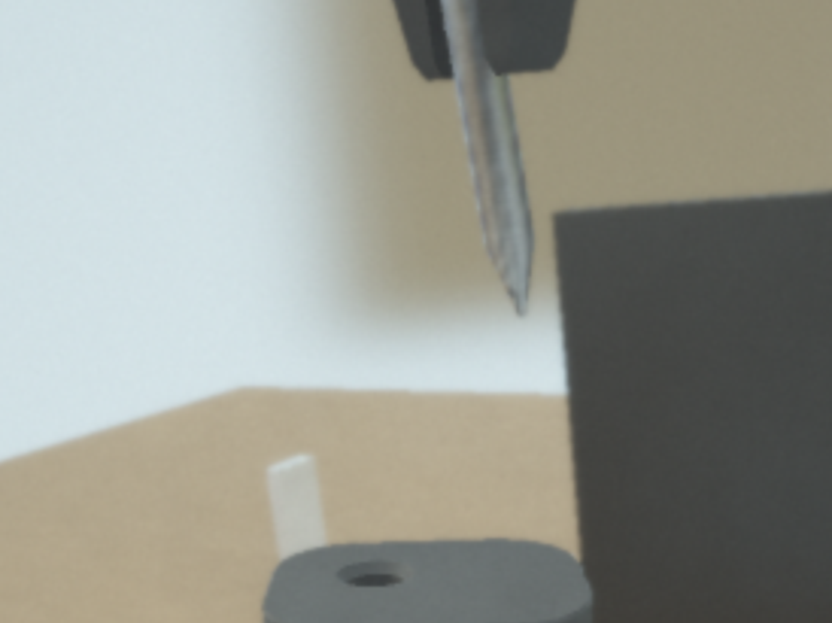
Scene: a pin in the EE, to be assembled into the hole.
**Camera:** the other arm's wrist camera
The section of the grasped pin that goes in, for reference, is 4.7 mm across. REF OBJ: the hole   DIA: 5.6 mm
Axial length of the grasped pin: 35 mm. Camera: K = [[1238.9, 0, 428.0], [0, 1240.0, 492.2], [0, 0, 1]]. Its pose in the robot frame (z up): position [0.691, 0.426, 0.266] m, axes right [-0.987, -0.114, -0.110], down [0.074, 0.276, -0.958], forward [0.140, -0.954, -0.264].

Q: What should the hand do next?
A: Swing the pin's tail end 9.4° right and 8.6° away from the camera, pivoting on its tip. Move the pin 14 mm left and 4 mm towards the camera. Then push it straight in.
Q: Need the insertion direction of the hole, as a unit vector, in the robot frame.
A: [0.08, 0.01, -1.00]
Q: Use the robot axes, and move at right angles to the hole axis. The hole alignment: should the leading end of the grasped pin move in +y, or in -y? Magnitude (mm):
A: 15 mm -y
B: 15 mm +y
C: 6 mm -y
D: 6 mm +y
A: D
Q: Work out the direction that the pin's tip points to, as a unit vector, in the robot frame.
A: [-0.07, -0.15, -0.99]
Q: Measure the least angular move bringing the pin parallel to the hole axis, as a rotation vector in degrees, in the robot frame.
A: [9, -8, 1]
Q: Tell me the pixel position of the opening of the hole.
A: (375, 573)
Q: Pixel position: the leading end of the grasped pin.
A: (522, 316)
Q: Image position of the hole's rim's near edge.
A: (373, 583)
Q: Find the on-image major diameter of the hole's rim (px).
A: 58 px
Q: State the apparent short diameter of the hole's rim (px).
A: 19 px
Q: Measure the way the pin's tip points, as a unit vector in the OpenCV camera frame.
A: [0.19, 0.90, 0.39]
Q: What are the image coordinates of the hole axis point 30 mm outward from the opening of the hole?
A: (362, 254)
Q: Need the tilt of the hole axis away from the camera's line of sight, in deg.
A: 71.2°
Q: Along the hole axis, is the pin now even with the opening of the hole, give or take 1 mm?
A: No
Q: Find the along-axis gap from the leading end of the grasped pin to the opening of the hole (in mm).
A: 24 mm
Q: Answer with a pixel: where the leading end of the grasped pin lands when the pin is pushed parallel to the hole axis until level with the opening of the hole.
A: (523, 556)
